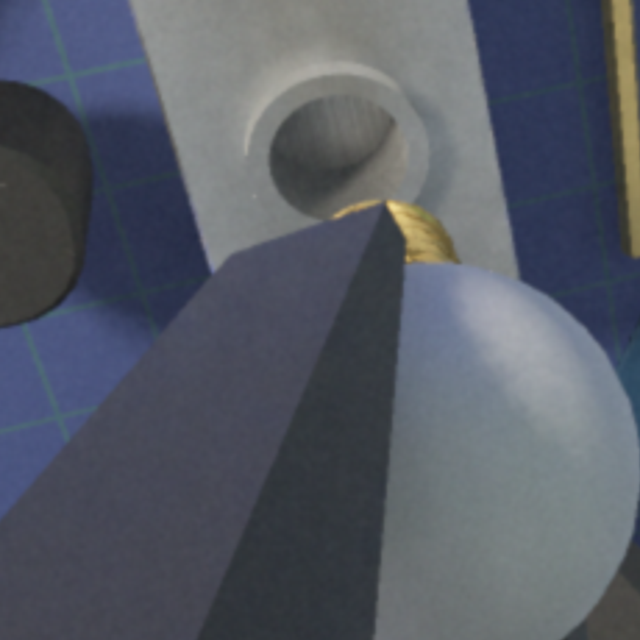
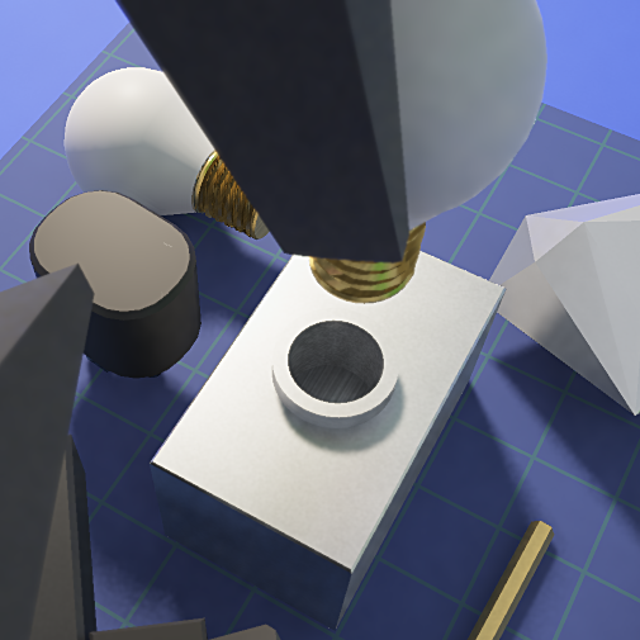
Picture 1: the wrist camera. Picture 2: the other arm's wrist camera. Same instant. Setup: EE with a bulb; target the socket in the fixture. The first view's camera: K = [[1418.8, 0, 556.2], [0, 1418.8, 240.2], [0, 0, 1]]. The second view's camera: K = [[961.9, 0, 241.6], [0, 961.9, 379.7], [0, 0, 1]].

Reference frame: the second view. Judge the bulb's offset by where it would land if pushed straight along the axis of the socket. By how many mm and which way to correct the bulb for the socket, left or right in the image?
1.5 mm left
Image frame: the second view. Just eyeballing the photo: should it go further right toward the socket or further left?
It should go further left.
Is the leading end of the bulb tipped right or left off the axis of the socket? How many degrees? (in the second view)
0°
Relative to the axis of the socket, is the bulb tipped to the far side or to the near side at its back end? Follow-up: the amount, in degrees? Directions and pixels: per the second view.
0°
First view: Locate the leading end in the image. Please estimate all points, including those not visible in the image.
[379, 265]
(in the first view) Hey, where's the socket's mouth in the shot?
[339, 159]
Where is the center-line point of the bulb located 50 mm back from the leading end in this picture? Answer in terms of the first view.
[456, 558]
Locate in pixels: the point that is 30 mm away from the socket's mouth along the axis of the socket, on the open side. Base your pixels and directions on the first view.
[365, 267]
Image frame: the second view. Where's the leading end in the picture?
[361, 261]
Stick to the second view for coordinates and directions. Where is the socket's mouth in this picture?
[335, 360]
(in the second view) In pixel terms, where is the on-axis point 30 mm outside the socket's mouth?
[350, 263]
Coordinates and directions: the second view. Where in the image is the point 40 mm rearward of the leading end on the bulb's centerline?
[394, 61]
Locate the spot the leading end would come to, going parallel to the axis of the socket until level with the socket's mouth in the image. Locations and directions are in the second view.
[343, 362]
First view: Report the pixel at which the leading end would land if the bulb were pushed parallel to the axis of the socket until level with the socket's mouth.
[350, 154]
